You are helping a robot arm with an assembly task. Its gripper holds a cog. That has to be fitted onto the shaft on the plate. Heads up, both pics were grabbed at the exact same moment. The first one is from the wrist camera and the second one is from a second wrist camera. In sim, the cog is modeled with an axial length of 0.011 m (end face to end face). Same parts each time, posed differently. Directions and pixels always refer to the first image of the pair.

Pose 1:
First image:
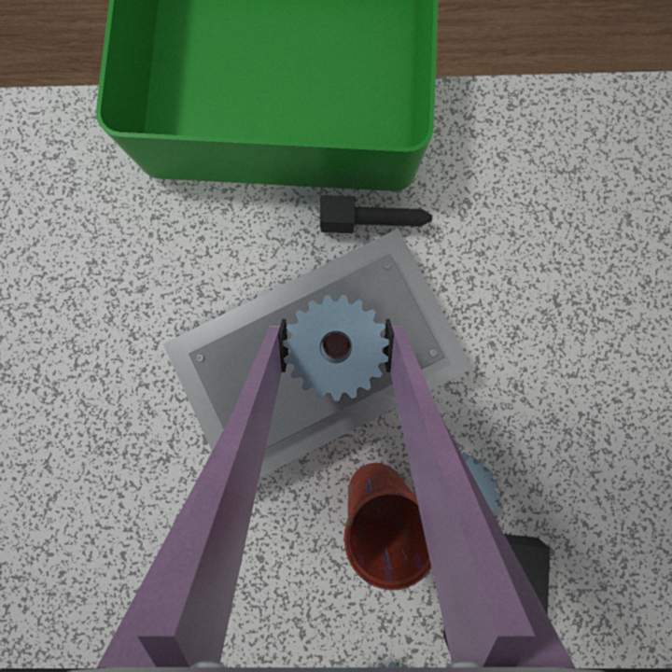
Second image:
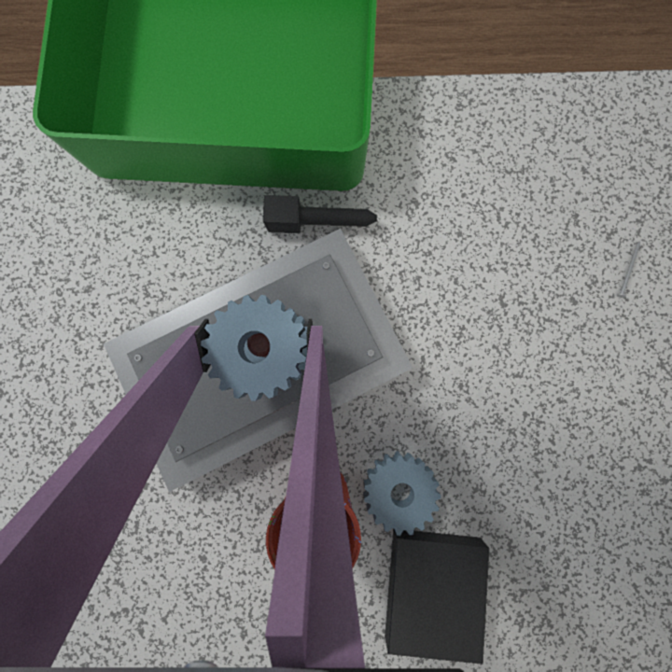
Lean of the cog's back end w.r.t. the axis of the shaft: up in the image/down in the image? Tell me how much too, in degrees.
0°

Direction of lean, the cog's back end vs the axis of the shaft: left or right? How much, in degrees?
0°

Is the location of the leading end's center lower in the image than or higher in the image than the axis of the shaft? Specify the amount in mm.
lower, 2.9 mm
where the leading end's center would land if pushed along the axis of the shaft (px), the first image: (336, 348)

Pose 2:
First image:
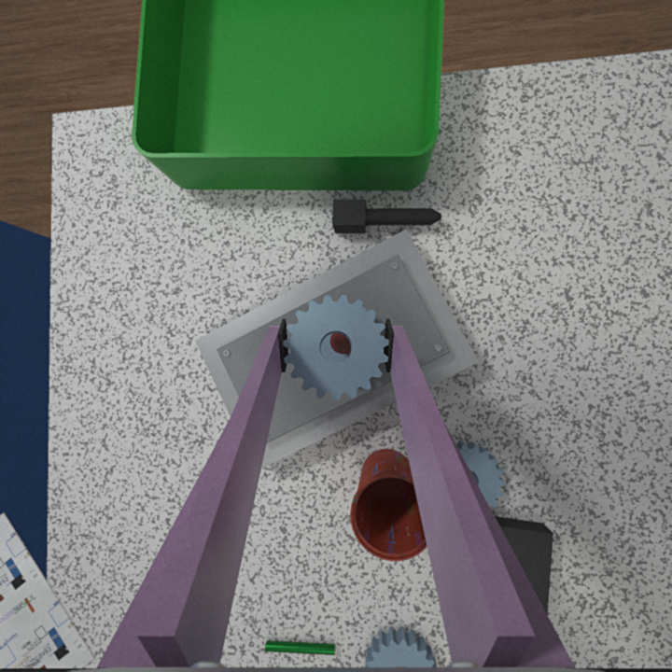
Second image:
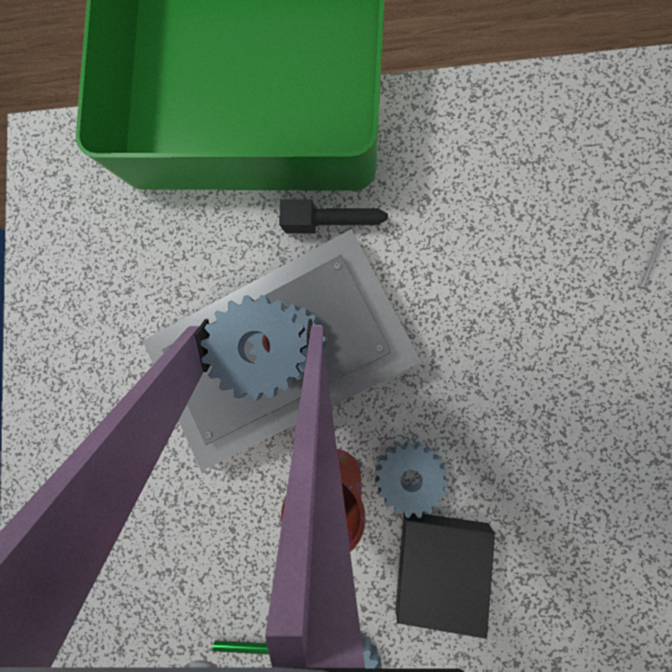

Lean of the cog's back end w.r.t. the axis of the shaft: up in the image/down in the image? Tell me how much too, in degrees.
up, 3°

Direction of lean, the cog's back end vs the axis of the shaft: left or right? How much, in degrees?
right, 6°

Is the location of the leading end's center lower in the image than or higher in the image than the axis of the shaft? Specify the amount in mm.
lower, 4.0 mm
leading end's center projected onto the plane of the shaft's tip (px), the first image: (339, 348)

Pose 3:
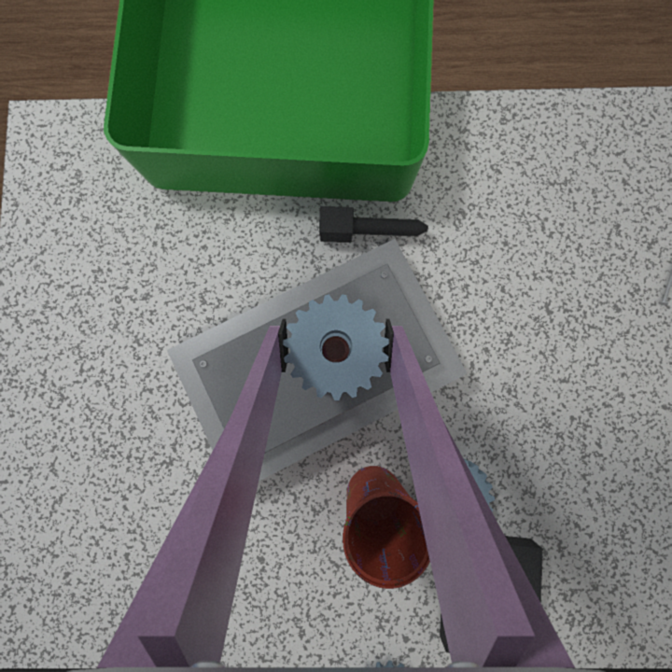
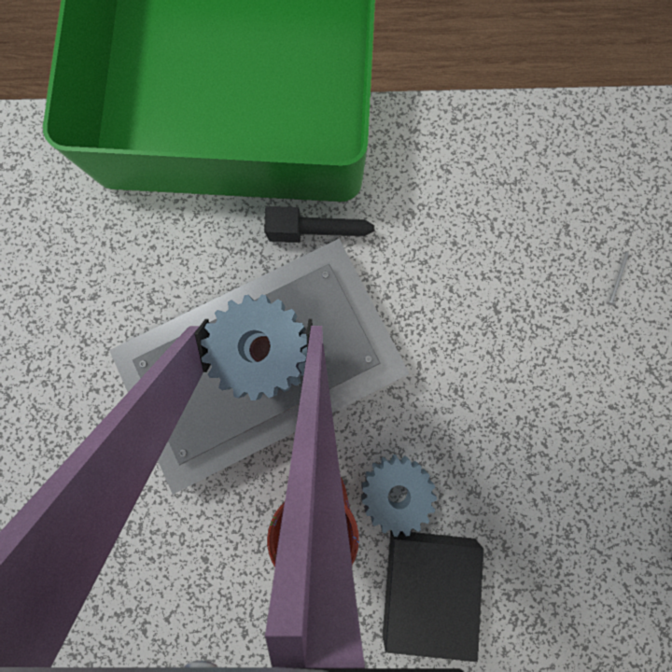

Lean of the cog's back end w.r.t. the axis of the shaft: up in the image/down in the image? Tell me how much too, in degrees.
up, 1°

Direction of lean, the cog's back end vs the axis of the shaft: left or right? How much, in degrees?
0°

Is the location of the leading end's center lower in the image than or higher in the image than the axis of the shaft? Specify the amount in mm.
higher, 0.1 mm
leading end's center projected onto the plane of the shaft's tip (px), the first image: (335, 349)

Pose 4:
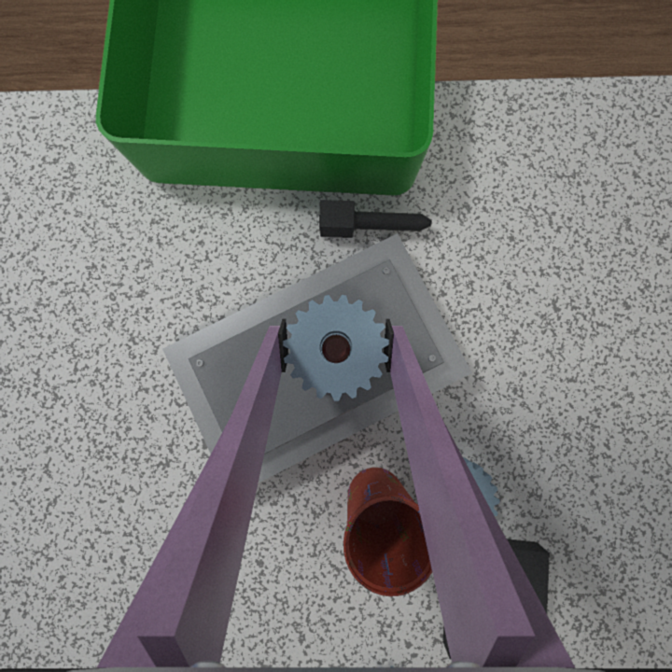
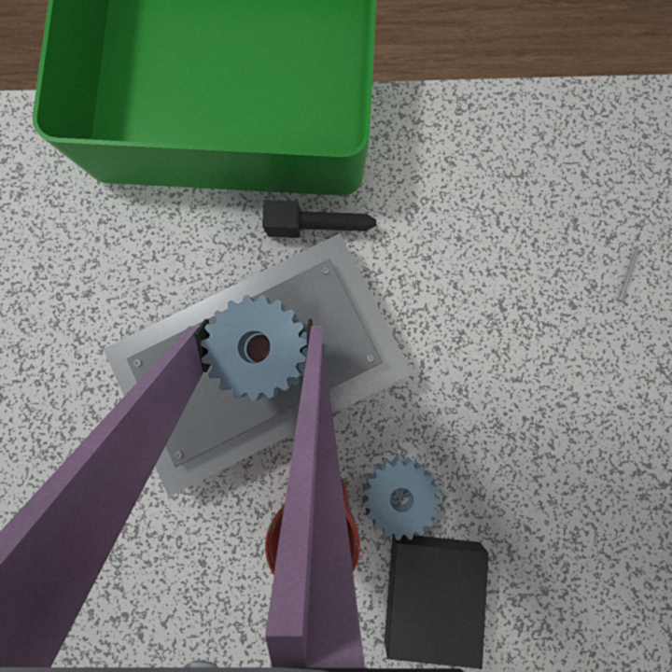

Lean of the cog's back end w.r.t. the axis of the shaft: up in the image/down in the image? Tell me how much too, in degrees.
0°

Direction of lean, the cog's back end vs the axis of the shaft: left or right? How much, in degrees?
0°

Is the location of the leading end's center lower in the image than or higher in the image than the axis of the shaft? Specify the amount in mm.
0.0 mm
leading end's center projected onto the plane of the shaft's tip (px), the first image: (336, 348)

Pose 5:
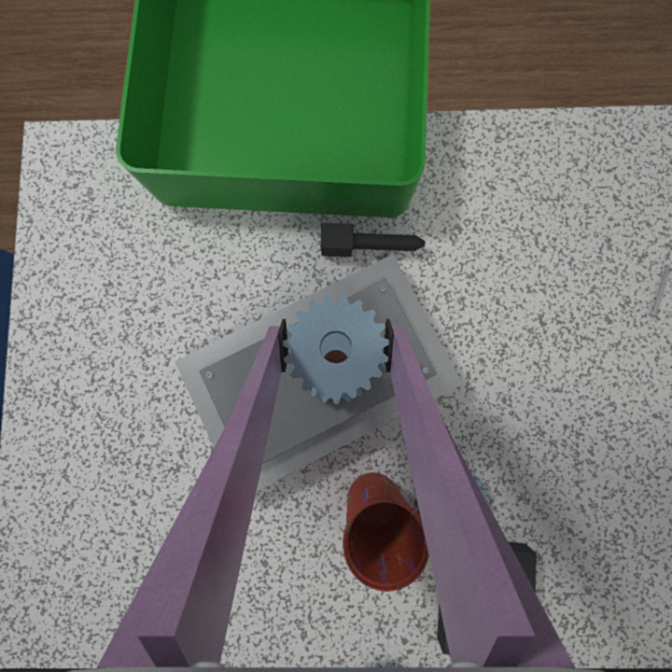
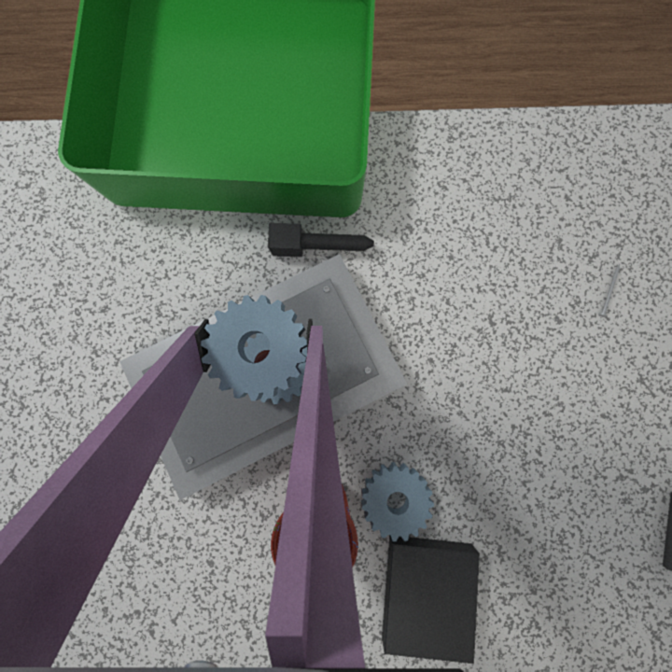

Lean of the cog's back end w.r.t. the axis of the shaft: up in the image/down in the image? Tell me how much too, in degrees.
down, 1°

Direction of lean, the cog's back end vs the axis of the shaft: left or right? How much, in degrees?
0°

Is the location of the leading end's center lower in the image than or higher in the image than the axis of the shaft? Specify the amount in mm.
higher, 6.1 mm
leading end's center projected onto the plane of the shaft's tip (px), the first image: (336, 350)
